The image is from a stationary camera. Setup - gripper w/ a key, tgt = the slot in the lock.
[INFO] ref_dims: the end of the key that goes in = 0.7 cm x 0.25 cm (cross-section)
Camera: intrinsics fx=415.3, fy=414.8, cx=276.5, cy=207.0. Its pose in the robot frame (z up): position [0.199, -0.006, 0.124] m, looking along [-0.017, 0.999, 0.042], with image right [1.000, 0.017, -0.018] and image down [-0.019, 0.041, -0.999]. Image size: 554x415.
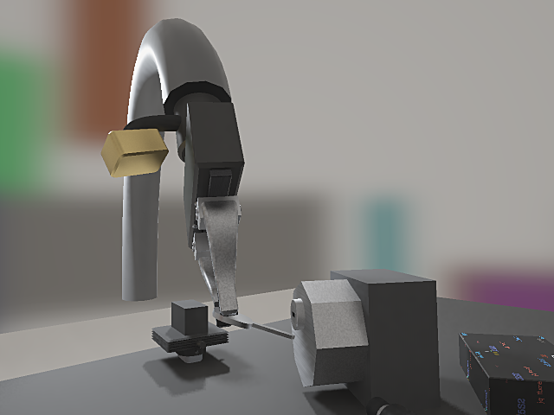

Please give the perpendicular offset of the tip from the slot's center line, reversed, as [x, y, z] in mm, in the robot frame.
[-2.3, 11.4, 13.2]
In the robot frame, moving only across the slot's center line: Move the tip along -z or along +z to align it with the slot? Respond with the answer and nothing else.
+z
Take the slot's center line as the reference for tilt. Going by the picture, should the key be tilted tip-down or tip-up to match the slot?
tip-up
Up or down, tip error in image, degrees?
Down 20.0°
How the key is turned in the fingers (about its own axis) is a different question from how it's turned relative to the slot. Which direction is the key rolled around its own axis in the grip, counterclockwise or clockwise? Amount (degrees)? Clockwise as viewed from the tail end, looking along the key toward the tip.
Hard to tell from this view: probably between 57.0° clockwise and 12.0° clockwise. I'd look again from closer, or from another side.
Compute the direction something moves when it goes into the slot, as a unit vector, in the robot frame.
[0.98, 0.20, 0.00]
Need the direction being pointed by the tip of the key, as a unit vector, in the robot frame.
[0.92, 0.17, -0.35]
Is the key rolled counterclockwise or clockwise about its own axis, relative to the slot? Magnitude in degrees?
Unclear from this view: probably between 25.0° clockwise and 20.0° counterclockwise. I'd look again from closer, or from another side.
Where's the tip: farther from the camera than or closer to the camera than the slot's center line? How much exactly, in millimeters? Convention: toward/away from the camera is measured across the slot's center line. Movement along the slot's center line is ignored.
Unclear from this view: somewhere between 16.0 mm closer and 1.0 mm closer. A closer look or another angle would help.
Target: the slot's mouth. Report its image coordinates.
(293, 314)
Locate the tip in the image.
(294, 337)
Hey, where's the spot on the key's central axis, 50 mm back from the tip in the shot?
(226, 315)
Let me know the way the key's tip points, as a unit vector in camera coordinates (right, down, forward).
[0.93, 0.34, 0.14]
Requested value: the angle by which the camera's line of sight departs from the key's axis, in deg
74.0°
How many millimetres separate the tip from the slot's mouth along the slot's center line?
2.4 mm
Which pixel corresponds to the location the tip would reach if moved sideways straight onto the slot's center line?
(290, 314)
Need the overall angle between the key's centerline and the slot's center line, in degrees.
20.5°
